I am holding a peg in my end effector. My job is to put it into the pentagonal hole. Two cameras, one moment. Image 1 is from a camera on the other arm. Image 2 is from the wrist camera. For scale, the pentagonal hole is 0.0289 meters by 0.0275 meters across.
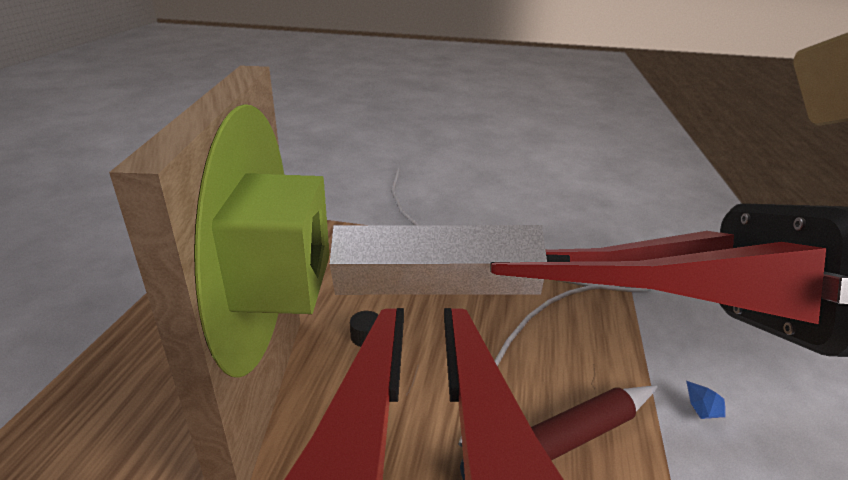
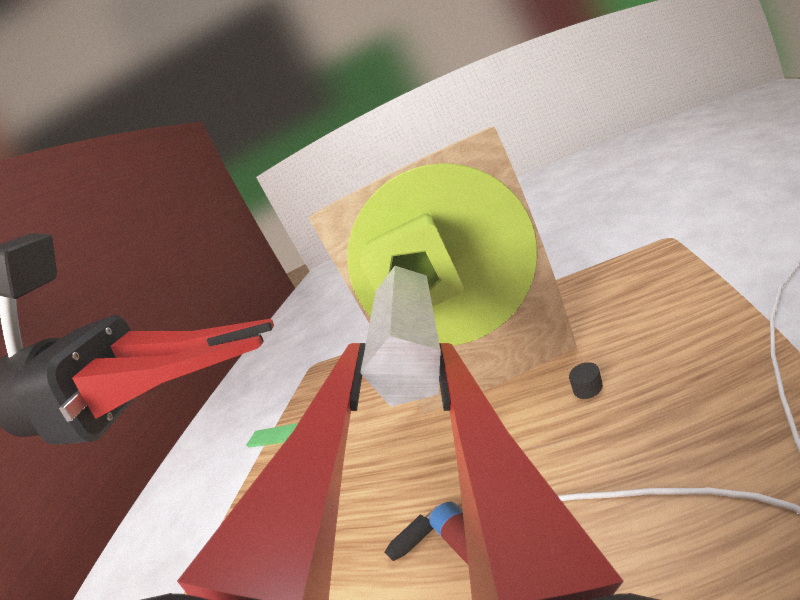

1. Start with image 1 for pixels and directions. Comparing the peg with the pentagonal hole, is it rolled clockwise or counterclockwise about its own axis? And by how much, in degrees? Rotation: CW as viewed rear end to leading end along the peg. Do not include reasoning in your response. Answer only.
26° clockwise

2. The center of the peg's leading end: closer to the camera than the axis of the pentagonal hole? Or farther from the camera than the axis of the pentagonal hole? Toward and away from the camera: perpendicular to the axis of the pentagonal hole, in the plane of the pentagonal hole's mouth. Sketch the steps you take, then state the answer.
Image 1: leading end at (336,258), pentagonal hole at (317,243)
Image 2: leading end at (403,291), pentagonal hole at (412,275)
Let g be the gap along the axis, d the offset away from image 1's camera, and s the offset downward in image 1
s ≈ 6.4 mm
In image 1 it looks 7.8 mm out along the axis: 0.98 g + 0.19 d = 7.8
In image 2 it looks -5.6 mm across the axis (right is positive): 0.97 d - 0.22 s = -5.6
Solving: g = 8.8 mm, d = -4.3 mm
=> closer

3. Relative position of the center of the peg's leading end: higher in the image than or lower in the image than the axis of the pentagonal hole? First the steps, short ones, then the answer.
Leading end at (336,258), pentagonal hole at (317,243)
Gap along the axis ≈ 8.8 mm
Pushed straight in, it lands at (315,258)
Its miss has a component of 15.2 px down in the image
Scale that way ≈ 2.36 px/mm
Offset = 15.2 / 2.36 = 6.4 mm
=> lower

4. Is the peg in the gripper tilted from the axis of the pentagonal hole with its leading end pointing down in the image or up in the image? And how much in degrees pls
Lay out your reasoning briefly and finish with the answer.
Leading end at (336,258)
50 mm back along its center line: (455,258)
If it were straight, that would be at (455,262)
The difference has a component of 4.3 px up in the image
At about 2.39 px/mm, that's 4.3 / 2.39 = 1.8 mm
Its rear end leans asin(1.8 / 50) = 2° that way, so its leading end points down in the image
=> 2° down

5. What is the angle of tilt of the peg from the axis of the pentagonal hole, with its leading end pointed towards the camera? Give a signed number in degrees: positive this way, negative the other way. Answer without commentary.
-1

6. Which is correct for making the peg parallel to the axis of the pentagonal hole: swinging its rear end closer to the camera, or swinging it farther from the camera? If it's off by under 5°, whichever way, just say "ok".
ok
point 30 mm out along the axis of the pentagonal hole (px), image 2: (414,295)
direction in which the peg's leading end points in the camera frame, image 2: [0.01, -0.33, 0.94]
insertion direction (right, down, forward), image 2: [0.00, -0.37, 0.93]
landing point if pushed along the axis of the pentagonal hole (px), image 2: (403,285)

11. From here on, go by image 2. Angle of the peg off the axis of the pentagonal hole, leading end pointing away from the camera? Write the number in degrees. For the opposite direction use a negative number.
2

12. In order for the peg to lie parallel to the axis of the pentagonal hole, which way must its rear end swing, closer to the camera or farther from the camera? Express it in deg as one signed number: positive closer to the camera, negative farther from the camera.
-2
